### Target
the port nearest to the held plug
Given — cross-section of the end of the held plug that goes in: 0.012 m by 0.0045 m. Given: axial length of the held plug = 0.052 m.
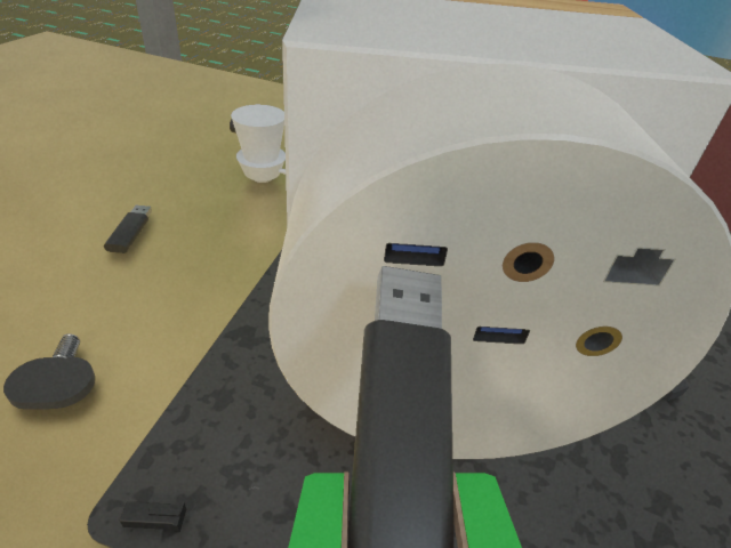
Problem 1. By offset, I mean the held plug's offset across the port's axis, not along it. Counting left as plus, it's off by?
1.6 mm
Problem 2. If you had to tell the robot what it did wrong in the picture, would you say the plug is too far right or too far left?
I'd say it's too far left.
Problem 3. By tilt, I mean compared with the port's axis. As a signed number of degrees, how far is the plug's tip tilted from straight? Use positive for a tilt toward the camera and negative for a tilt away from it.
+19°
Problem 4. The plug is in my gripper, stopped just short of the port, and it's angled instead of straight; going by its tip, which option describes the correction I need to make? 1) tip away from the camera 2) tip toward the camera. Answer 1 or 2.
1
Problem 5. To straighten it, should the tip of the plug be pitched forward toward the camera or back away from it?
The tip should be pitched back away from the camera.
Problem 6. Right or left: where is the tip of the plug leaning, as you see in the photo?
right
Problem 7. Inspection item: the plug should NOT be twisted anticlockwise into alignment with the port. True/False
False
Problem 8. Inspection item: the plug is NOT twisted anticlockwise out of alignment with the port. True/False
True
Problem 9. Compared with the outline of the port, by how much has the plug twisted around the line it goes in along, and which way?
Clockwise, 7°.
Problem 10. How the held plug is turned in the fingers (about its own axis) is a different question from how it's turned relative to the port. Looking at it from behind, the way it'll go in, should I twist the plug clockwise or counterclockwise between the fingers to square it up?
counterclockwise
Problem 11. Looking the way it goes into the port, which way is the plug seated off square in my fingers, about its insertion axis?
Clockwise
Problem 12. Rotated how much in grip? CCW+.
-11°
